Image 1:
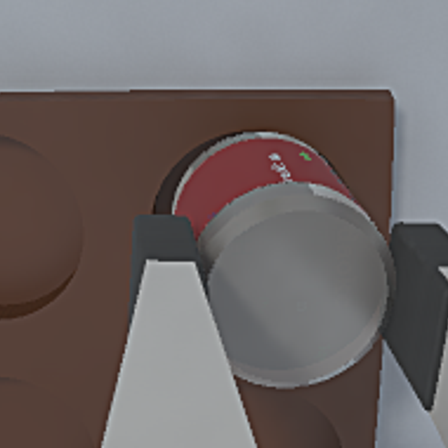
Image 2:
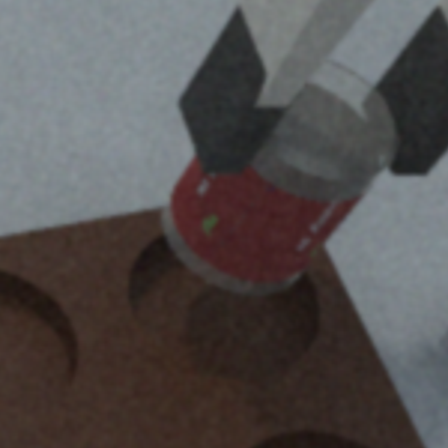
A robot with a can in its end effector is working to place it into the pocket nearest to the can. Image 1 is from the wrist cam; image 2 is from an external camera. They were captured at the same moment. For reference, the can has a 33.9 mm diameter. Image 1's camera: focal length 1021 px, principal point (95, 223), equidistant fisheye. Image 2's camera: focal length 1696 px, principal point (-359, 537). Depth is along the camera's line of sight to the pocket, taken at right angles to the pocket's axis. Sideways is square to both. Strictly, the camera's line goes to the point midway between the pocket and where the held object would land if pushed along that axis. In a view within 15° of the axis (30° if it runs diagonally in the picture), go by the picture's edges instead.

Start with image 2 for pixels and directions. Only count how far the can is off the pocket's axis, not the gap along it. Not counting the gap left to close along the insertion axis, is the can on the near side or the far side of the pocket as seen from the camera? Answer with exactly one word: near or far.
far
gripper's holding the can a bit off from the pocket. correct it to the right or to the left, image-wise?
to the right
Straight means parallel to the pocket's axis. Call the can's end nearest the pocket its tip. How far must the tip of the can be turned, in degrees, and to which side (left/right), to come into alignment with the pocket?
7 degrees, right
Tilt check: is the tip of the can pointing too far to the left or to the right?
left
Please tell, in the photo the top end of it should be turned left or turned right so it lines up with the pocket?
left
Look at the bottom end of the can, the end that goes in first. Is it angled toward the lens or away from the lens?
toward
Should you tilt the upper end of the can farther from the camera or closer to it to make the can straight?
closer
